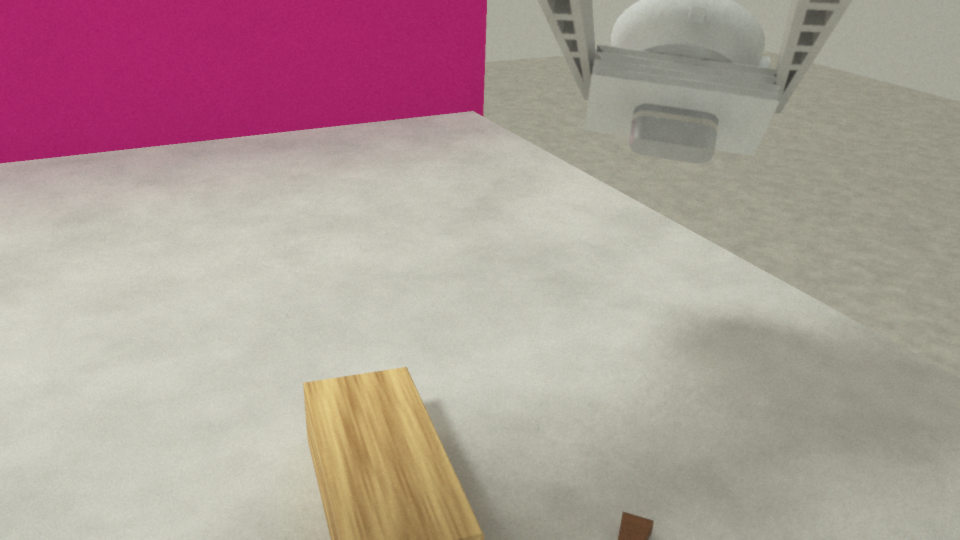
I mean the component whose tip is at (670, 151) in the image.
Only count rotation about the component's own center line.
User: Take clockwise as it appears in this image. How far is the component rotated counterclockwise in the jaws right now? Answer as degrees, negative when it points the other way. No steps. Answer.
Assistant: -8
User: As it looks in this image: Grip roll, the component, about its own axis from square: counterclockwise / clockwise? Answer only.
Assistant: clockwise
